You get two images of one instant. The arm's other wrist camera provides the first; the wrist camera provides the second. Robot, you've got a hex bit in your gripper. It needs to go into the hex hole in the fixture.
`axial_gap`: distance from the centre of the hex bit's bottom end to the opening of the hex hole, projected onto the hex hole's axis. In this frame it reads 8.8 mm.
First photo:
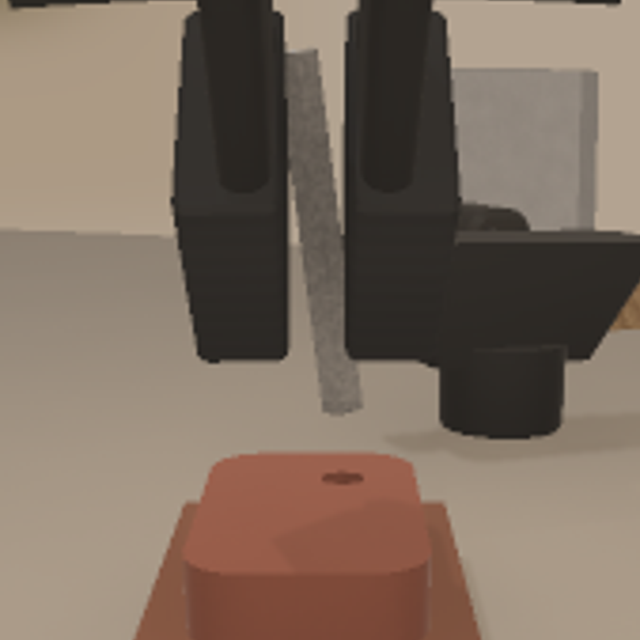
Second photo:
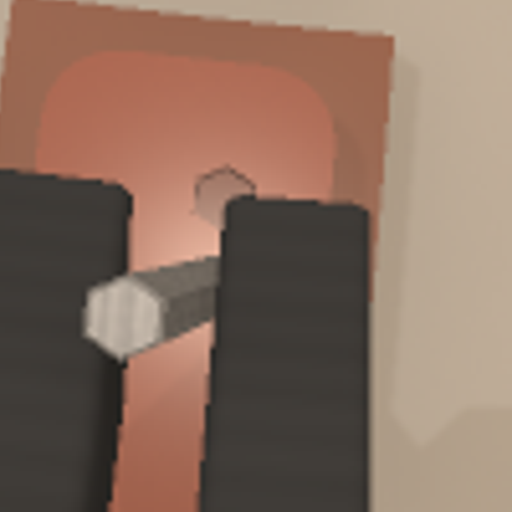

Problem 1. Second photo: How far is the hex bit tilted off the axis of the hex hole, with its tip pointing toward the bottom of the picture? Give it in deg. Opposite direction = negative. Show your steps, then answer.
Tip at (216, 286)
30 mm back along its center line: (138, 313)
If it were straight, that would be at (215, 288)
The difference has a component of 26.7 px toward the bottom of the picture
At about 19.26 px/mm, that's 26.7 / 19.26 = 1.4 mm
Its back end leans asin(1.4 / 30) = 3° that way, so its tip points toward the top of the picture
Final answer: -3
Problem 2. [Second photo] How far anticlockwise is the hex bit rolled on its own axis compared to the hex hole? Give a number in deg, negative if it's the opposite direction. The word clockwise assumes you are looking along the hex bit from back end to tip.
1
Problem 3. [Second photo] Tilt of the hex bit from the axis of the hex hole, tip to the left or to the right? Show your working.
Tip at (216, 286)
30 mm back along its center line: (138, 313)
If it were straight, that would be at (215, 288)
The difference has a component of 76.2 px to the left
At about 20.17 px/mm, that's 76.2 / 20.17 = 3.8 mm
Its back end leans asin(3.8 / 30) = 7° that way, so its tip points to the right
Final answer: Right
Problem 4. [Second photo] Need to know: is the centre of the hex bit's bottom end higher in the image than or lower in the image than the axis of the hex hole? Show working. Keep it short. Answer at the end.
Tip at (216, 286), hex hole at (224, 198)
Gap along the axis ≈ 8.8 mm
Pushed straight in, it lands at (216, 285)
Its miss has a component of 87.7 px toward the bottom of the picture
Scale that way ≈ 13.48 px/mm
Offset = 87.7 / 13.48 = 6.5 mm
Final answer: Lower
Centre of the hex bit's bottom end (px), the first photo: (343, 408)
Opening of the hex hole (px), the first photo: (342, 478)
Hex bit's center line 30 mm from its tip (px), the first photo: (302, 95)
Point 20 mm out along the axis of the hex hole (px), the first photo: (341, 283)
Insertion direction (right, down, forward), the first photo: [0.00, 0.93, 0.36]
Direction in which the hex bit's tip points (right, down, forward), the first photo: [0.13, 0.90, 0.41]
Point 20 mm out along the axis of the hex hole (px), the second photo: (225, 183)
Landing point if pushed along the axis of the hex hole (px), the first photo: (343, 496)
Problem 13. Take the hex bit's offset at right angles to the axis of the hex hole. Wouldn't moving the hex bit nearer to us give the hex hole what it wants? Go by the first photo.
No
